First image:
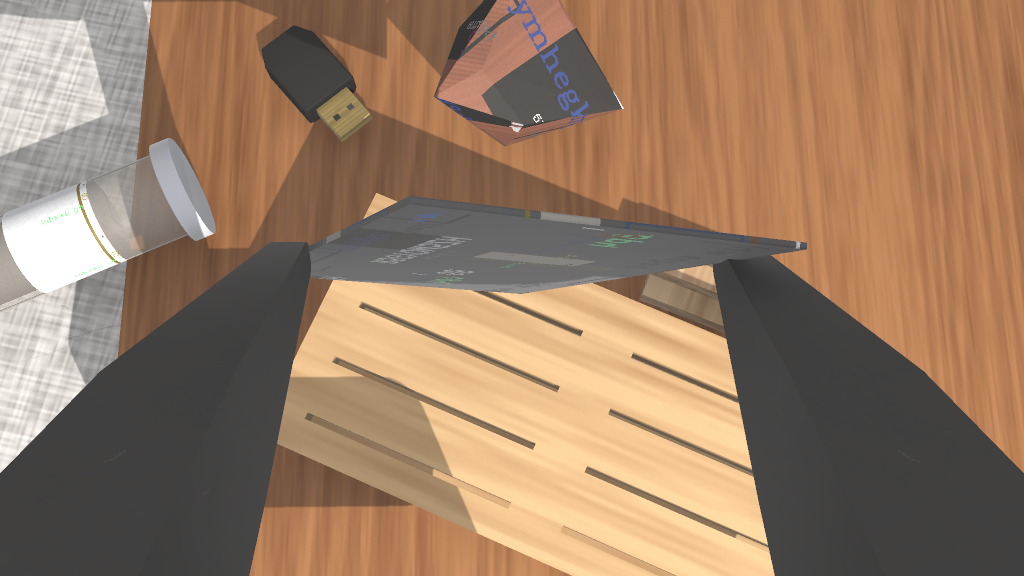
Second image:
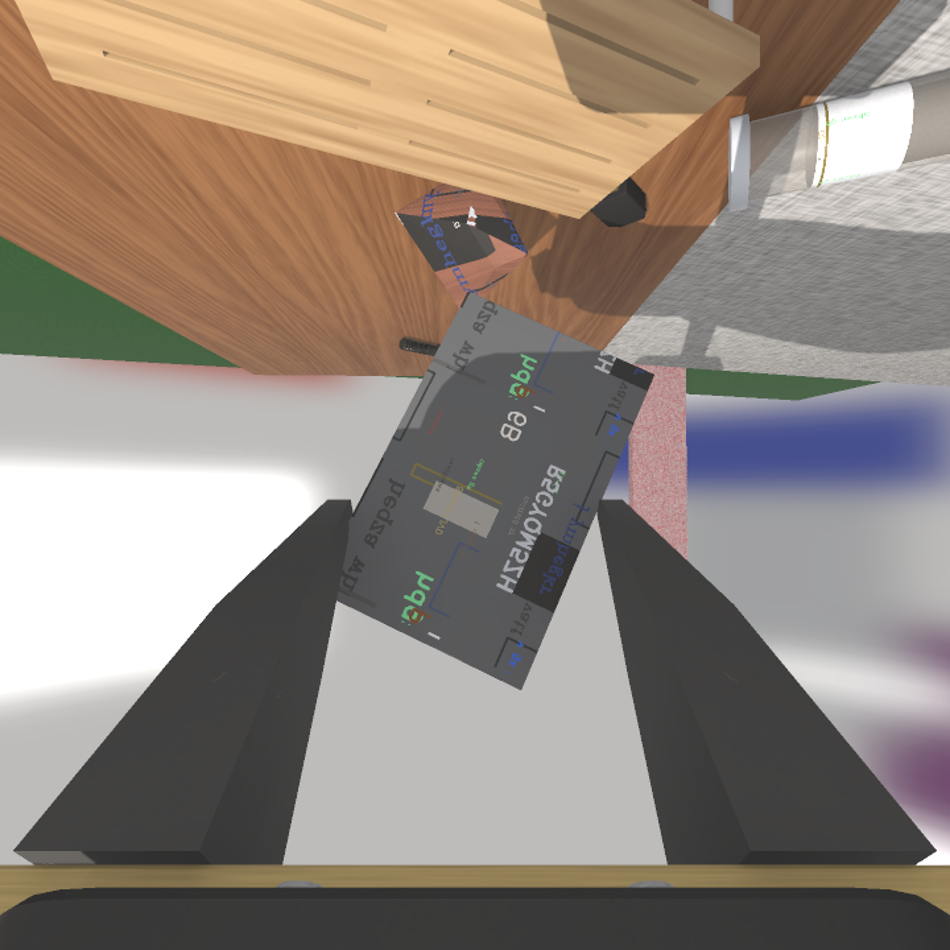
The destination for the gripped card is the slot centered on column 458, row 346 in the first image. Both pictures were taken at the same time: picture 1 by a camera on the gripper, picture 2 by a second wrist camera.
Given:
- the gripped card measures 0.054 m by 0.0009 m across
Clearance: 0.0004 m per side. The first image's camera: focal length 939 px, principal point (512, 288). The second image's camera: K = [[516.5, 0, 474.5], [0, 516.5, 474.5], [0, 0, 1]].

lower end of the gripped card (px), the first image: (398, 282)
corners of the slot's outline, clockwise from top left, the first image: (363, 302), (557, 385), (554, 391), (360, 308)
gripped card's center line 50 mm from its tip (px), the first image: (502, 256)
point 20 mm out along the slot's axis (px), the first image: (454, 330)
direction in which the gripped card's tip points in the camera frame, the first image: [-0.42, 0.07, 0.90]
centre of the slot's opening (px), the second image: (526, 134)
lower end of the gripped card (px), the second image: (560, 332)
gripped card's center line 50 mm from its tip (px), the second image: (480, 501)
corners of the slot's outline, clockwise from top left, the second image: (430, 100), (611, 159), (607, 163), (428, 105)
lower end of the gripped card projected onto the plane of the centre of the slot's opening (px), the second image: (560, 143)
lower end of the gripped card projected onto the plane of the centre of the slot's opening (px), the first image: (420, 332)
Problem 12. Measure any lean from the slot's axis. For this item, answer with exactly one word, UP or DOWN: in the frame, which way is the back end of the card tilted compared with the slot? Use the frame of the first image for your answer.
DOWN
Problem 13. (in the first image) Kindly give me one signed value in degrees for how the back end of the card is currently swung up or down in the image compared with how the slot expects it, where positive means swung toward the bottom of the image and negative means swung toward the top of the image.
+8°
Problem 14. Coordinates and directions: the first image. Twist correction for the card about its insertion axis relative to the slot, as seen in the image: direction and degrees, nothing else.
clockwise 23°
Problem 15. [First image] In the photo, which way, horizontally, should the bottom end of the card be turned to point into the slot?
Right
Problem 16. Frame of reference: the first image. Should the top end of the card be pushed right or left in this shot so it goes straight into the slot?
Left.
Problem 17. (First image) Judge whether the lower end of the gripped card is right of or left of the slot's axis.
left
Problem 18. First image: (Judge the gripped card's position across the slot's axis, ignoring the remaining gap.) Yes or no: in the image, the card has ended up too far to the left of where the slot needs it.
Yes
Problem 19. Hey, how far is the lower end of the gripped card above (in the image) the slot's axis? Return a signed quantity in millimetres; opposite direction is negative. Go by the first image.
3
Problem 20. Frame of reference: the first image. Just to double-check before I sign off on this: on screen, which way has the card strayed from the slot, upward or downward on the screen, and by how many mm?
Upward, 3 mm
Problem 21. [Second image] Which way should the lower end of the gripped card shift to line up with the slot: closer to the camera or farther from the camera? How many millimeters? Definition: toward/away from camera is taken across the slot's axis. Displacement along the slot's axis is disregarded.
closer, 5 mm
